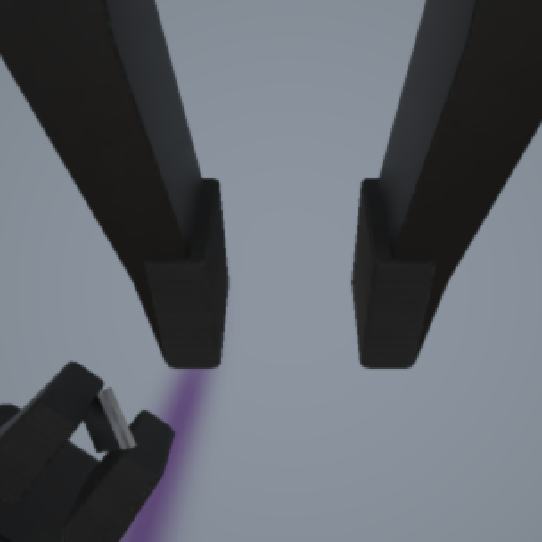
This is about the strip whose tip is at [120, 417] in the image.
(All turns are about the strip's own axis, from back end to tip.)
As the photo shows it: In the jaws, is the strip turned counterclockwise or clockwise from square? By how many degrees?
31° clockwise
